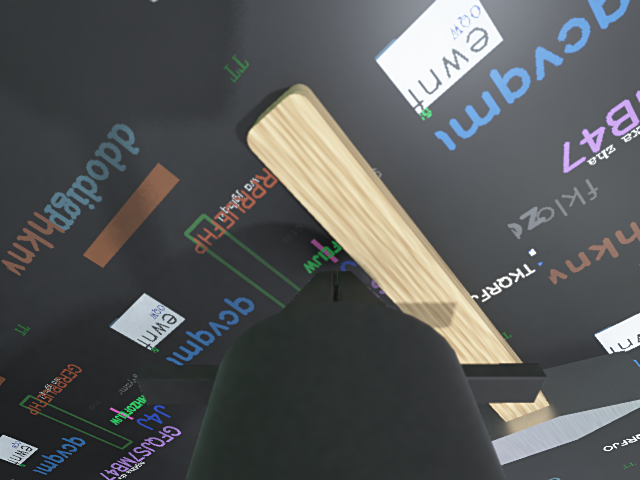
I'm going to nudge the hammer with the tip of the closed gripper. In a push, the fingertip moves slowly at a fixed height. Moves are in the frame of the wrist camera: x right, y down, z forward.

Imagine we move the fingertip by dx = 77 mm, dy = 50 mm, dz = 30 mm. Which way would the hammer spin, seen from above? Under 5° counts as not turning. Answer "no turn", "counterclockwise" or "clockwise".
clockwise

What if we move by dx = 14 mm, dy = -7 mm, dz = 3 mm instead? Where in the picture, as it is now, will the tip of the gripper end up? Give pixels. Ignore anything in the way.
(364, 262)

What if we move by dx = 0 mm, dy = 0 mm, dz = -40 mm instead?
(339, 292)
